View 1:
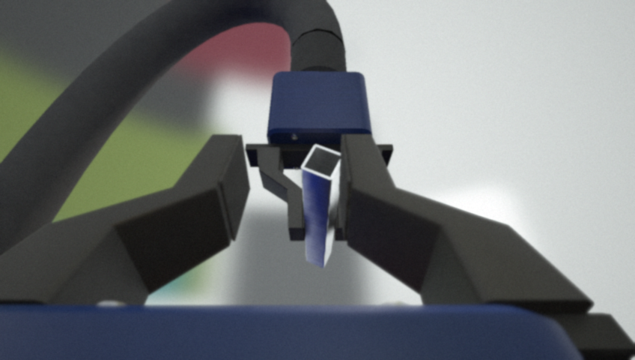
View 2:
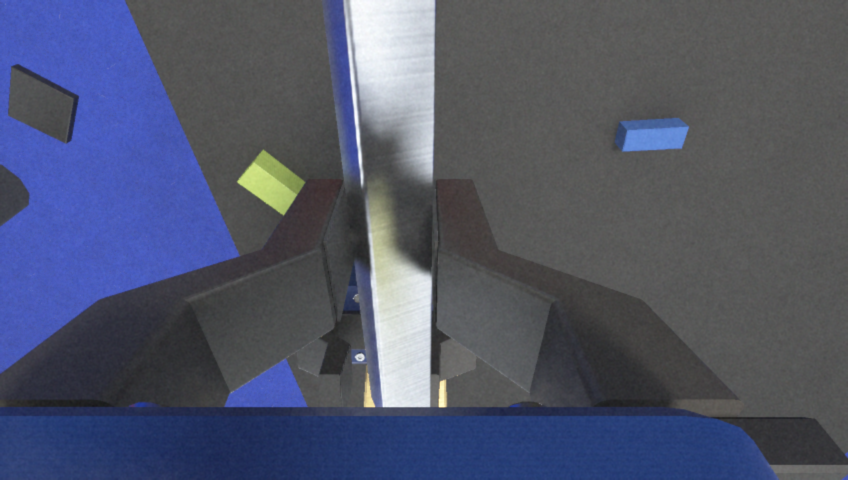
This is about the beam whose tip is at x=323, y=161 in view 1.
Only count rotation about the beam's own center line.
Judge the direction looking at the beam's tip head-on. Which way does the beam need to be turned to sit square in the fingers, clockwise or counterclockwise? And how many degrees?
25° counterclockwise
